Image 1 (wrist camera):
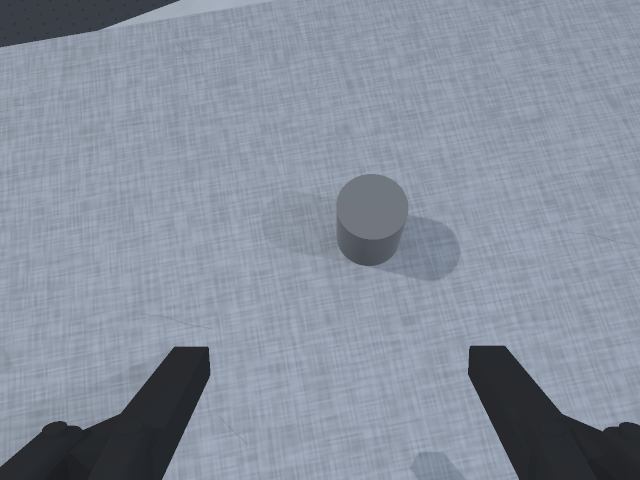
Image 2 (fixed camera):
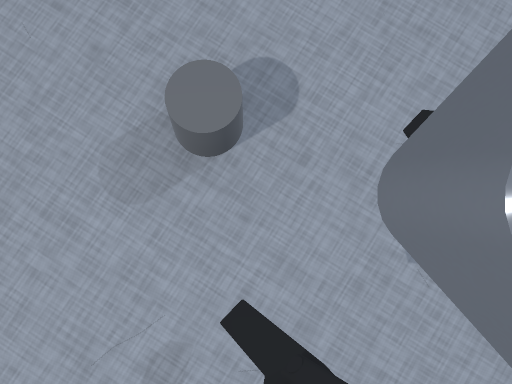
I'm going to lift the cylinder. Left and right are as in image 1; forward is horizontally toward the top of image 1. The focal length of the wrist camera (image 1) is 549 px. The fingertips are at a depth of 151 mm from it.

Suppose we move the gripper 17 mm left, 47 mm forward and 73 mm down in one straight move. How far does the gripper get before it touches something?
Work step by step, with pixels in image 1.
Path of the gripper's tip: (338, 361) to (298, 278)
Height above the table: 97 mm to 24 mm
Nothing is in the way.
Answer: All the way

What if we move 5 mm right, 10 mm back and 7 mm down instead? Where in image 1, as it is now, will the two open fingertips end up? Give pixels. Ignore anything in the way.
(229, 401) and (484, 401)

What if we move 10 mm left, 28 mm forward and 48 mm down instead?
(216, 305) and (405, 304)

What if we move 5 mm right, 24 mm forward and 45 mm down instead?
(255, 313) and (449, 312)

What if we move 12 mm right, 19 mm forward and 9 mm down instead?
(260, 301) and (496, 299)
